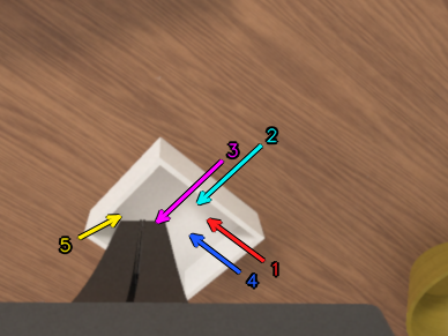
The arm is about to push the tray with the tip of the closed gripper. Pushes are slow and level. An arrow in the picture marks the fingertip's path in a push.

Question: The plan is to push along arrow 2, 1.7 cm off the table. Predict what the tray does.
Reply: It slides along with almost no turn.
